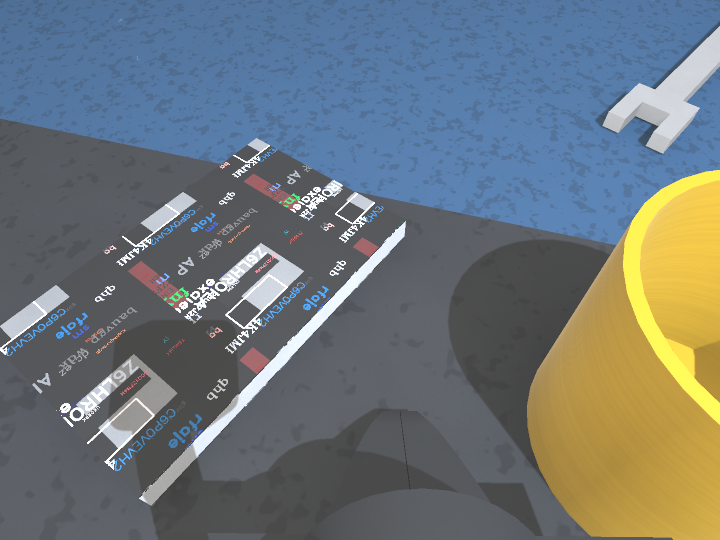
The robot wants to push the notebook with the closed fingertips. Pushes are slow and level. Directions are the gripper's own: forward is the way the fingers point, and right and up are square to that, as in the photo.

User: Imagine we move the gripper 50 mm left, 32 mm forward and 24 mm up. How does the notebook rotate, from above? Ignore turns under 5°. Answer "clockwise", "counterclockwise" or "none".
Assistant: none

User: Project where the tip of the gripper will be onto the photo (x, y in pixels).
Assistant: [265, 314]
